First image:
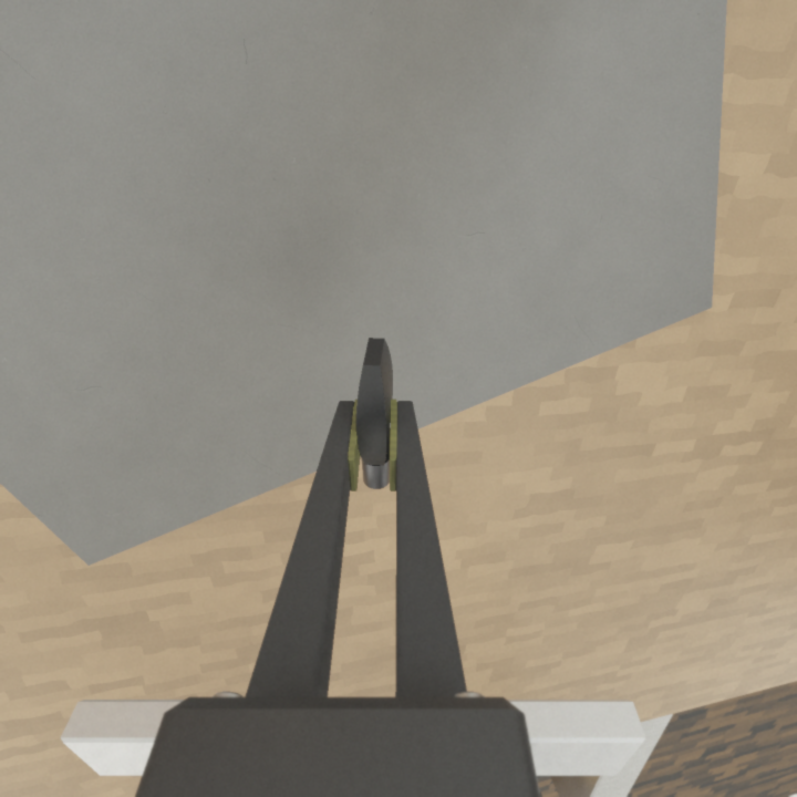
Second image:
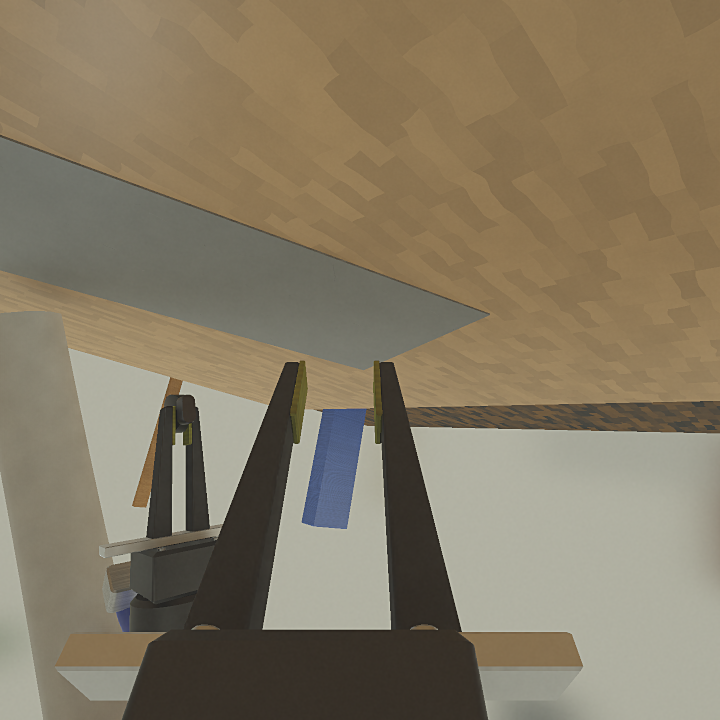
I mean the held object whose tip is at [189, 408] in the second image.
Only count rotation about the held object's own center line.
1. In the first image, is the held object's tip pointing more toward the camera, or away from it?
Away
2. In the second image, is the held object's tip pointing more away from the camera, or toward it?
Toward
